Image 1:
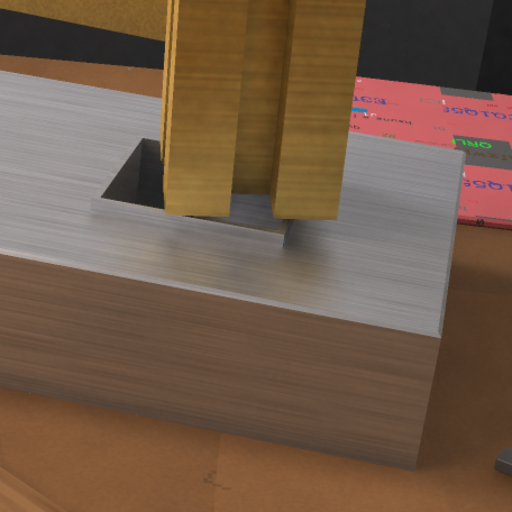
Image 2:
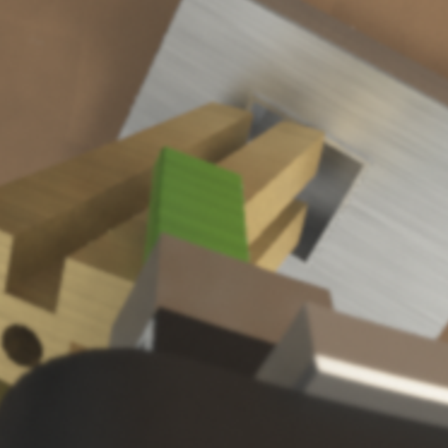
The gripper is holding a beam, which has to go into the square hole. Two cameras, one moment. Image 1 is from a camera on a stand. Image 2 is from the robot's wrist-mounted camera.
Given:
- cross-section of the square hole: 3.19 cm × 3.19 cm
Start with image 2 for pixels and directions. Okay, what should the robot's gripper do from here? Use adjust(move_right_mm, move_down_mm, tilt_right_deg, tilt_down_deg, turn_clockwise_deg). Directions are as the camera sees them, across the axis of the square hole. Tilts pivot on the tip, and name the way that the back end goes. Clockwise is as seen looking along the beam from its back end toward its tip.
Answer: adjust(6.1, 3.1, -4, 5, 15)
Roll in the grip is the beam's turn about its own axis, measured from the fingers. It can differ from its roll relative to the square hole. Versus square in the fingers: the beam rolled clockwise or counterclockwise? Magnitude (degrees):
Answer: Counterclockwise, 15.2°
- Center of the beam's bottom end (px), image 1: (244, 176)
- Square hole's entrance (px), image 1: (206, 181)
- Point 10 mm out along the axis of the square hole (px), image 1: (212, 130)
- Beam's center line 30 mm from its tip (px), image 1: (259, 22)
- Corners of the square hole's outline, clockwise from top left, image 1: (142, 138), (304, 166), (278, 230), (100, 197)
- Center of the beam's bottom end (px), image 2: (255, 172)
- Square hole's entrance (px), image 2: (280, 183)
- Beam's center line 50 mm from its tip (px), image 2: (187, 225)
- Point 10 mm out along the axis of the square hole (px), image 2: (268, 196)
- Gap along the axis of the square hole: 2 mm
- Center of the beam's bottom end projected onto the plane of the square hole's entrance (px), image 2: (258, 169)
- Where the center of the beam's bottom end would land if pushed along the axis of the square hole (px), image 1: (243, 188)
